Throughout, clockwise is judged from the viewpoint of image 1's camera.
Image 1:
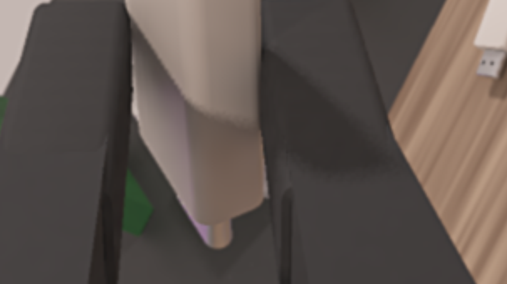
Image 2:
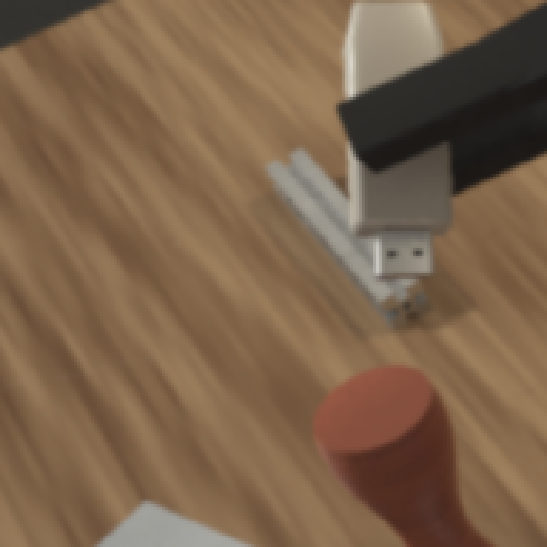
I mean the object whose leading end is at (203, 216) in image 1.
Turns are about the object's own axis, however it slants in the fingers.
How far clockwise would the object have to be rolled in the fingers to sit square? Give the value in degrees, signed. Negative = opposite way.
25
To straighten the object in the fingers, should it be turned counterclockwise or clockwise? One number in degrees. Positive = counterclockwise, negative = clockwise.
-25
